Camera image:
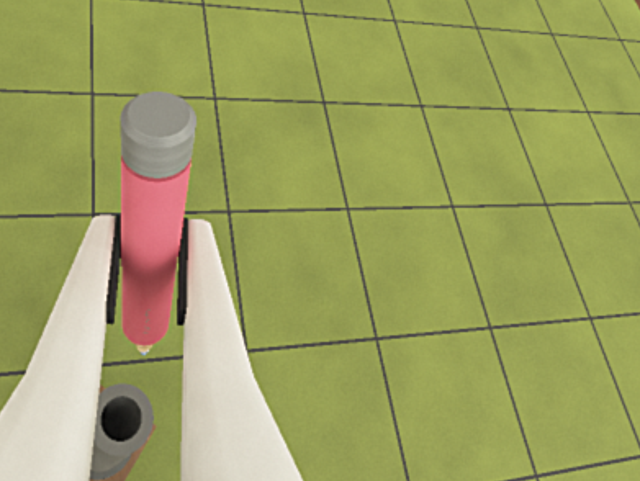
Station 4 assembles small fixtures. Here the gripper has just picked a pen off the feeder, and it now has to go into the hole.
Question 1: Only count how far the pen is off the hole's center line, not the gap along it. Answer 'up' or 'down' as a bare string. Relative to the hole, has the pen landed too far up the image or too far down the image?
up

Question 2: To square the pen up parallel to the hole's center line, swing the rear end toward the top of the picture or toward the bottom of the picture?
Down

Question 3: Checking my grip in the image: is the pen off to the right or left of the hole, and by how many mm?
Left, 1 mm

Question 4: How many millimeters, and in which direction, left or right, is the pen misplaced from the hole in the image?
1 mm, left

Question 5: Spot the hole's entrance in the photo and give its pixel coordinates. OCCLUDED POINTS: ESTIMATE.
[121, 418]

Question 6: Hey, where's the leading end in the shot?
[143, 353]

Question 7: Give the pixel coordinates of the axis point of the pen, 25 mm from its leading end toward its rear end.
[146, 310]

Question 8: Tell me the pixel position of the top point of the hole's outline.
[123, 396]

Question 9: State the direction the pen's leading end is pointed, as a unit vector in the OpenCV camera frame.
[-0.14, 0.66, 0.74]

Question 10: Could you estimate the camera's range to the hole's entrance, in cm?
18.5 cm

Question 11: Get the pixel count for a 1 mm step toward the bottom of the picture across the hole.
4.0

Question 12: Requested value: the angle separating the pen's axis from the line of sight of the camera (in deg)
21

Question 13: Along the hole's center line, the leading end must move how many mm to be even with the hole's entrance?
Can't tell exactly when looking along the axis: roughly 14 to 34 mm. A side view would help.

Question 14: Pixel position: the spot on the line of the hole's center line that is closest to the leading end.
[145, 394]

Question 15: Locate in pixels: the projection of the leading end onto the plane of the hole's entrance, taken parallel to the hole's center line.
[120, 381]

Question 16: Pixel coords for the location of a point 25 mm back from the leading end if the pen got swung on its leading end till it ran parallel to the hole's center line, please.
[169, 320]
